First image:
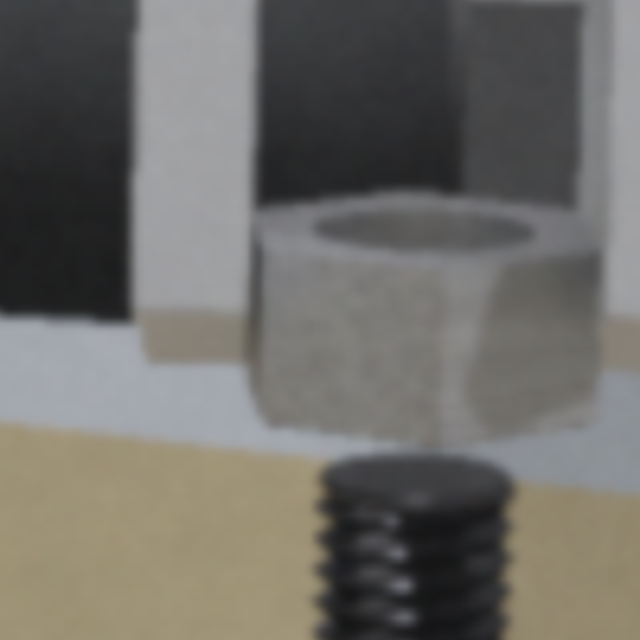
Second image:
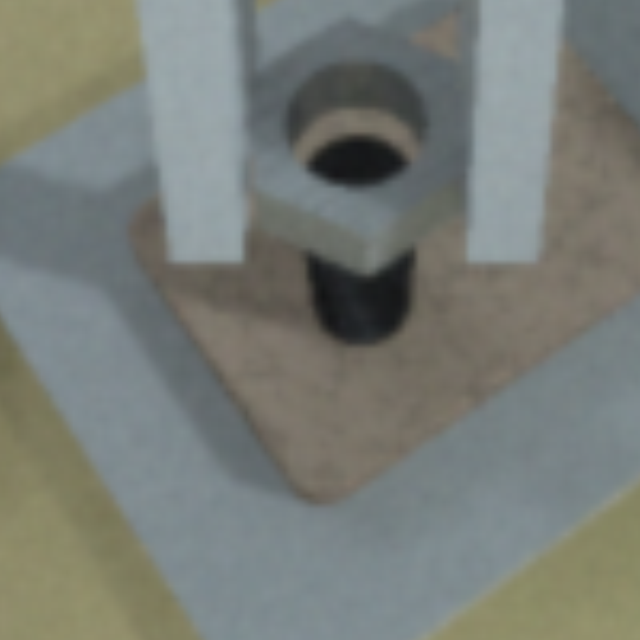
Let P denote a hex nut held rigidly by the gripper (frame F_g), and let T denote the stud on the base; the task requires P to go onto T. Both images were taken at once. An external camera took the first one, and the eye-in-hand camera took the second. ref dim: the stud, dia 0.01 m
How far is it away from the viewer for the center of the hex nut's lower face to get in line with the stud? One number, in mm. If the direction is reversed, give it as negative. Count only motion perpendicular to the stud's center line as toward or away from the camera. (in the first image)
0.0
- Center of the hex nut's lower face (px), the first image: [418, 404]
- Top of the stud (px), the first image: [415, 473]
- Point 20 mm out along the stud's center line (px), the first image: [428, 60]
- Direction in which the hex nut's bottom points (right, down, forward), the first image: [0.00, 0.95, 0.31]
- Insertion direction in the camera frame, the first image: [0.00, 0.95, 0.31]
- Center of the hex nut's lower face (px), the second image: [357, 168]
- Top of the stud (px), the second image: [358, 186]
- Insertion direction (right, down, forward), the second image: [0.00, 0.46, 0.89]
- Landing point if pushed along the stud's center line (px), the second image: [358, 185]
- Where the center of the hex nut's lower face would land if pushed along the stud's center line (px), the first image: [415, 473]
